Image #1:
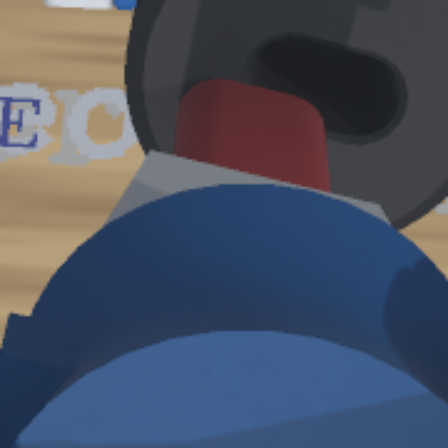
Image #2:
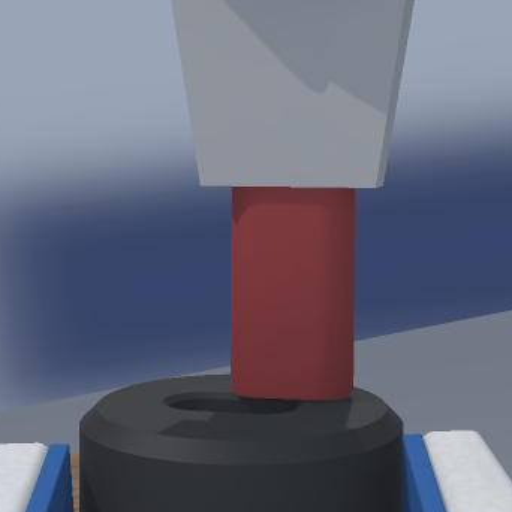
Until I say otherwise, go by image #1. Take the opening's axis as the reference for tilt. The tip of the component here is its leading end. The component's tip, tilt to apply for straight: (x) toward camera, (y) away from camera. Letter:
y
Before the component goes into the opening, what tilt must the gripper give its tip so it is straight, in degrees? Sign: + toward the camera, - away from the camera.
-2°
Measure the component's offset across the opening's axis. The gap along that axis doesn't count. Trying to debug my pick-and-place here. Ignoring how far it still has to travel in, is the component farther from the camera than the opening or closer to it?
Farther
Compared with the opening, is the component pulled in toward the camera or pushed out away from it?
Pushed out
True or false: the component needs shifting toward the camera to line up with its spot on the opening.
True
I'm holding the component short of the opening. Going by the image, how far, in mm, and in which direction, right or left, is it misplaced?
6 mm, left
